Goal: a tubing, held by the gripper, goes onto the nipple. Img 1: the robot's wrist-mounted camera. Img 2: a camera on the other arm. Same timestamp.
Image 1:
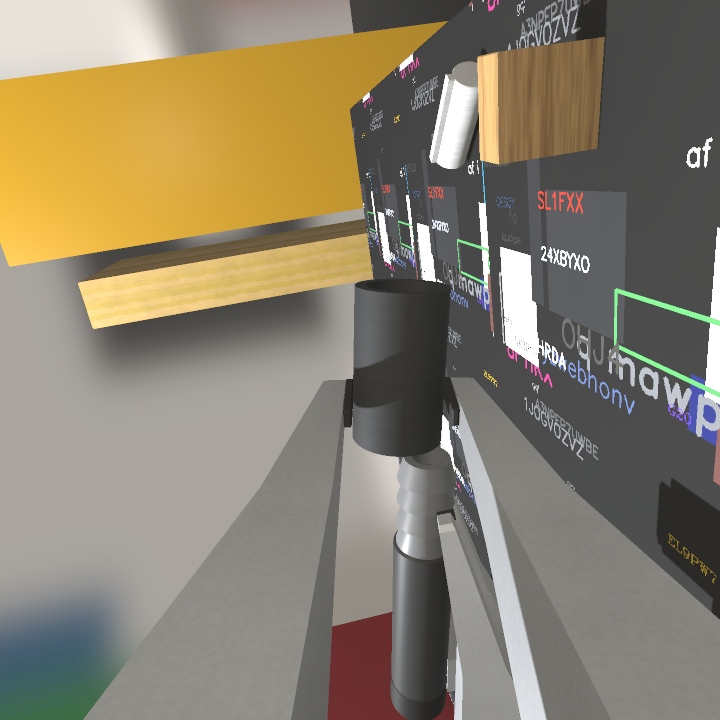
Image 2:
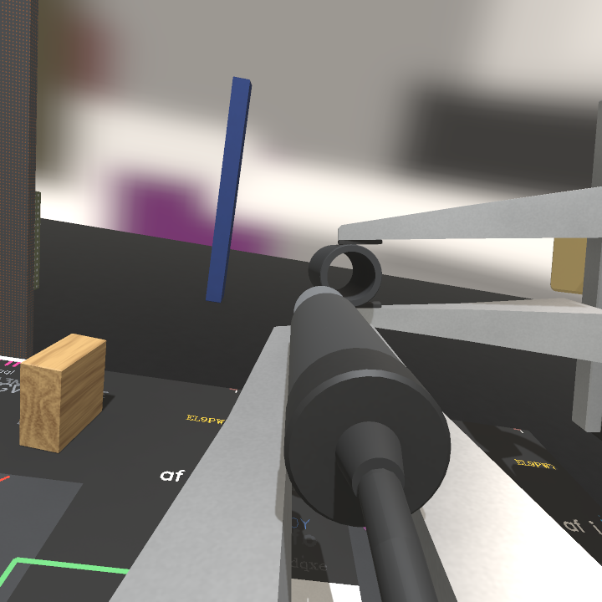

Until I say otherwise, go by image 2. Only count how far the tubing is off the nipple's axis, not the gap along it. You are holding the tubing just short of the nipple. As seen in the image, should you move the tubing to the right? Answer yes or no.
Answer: No

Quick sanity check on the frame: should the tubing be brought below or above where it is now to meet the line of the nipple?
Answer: Below

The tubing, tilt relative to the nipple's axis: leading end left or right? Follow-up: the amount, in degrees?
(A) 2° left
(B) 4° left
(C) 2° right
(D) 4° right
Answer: D

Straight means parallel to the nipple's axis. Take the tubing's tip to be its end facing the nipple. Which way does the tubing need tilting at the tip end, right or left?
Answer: Left

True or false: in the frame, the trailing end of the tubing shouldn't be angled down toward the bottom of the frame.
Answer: True
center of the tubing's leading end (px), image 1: (396,436)
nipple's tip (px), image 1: (427,456)
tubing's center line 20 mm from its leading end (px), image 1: (399,362)
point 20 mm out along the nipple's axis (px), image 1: (429,393)
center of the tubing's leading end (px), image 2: (351,276)
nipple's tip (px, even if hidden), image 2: (319,309)
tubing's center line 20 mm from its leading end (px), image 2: (341,272)
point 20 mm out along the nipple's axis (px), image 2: (316,300)
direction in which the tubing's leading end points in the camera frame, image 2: [0.09, 0.11, -0.99]
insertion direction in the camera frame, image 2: [0.01, 0.14, -0.99]
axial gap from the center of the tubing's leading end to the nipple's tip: 13.4 mm
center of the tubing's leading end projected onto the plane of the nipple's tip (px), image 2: (356,279)
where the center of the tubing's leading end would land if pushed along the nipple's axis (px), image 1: (395,481)
